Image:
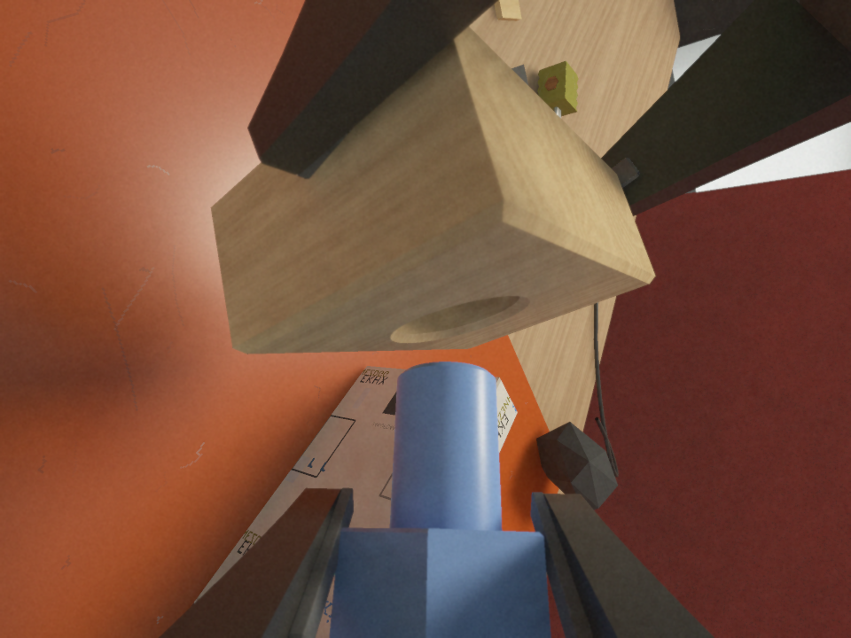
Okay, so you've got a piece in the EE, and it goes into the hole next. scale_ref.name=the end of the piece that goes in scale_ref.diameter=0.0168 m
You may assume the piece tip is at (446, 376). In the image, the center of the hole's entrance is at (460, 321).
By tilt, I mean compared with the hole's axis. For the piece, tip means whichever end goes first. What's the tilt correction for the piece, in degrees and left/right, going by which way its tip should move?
14° left
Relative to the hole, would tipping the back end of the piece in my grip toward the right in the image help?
Yes
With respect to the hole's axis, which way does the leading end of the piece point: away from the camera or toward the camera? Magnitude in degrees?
Away, 13°
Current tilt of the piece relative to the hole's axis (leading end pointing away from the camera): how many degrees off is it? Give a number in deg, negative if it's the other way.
13
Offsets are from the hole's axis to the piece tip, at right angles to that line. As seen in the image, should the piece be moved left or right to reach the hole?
Right
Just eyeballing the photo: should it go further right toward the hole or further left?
It should go further right.
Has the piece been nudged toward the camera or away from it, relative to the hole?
Away from it
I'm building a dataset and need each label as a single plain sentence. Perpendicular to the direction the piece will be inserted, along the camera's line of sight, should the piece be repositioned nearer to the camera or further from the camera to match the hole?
It should be repositioned nearer to the camera.
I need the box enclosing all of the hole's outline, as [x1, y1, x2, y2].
[398, 299, 521, 340]
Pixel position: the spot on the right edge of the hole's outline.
(521, 305)
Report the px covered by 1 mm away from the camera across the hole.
1.2
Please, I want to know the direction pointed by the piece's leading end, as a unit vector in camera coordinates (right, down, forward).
[0.02, -0.91, 0.42]
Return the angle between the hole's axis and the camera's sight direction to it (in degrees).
78°
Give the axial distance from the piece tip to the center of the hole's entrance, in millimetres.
8.0 mm
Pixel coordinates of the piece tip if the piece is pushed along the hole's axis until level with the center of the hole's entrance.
(434, 331)
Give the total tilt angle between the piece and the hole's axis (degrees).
19°
